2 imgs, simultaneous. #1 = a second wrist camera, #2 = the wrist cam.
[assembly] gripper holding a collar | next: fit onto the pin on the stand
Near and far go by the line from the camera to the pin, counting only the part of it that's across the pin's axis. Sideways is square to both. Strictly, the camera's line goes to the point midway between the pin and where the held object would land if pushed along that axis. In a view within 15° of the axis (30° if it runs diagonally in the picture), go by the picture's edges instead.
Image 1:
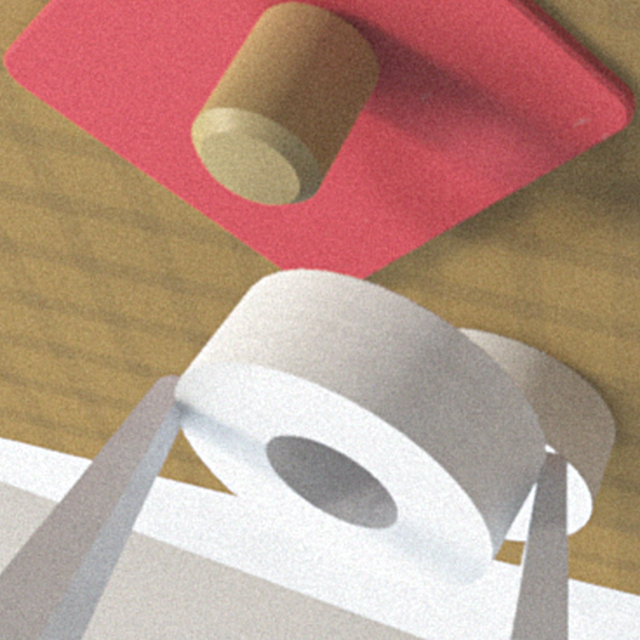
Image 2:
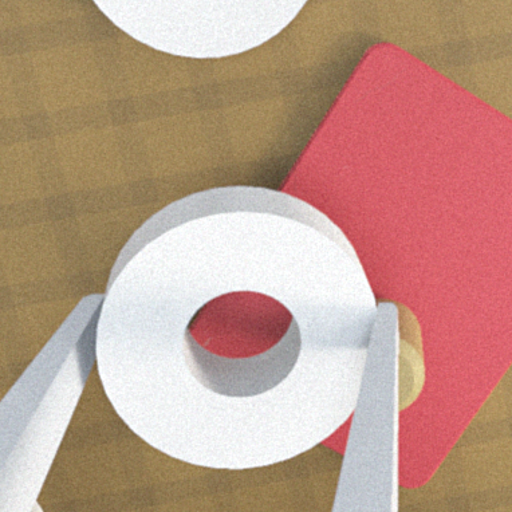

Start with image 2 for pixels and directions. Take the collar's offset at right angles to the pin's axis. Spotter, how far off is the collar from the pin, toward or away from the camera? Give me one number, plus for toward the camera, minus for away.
+15.6 mm
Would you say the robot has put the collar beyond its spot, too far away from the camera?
No
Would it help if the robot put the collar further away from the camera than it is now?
Yes
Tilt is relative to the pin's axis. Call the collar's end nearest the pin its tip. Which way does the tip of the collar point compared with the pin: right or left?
Left
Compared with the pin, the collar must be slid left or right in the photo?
Right
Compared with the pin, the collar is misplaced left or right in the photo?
Left
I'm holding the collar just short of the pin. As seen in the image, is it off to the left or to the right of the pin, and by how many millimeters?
To the left, 26.7 mm
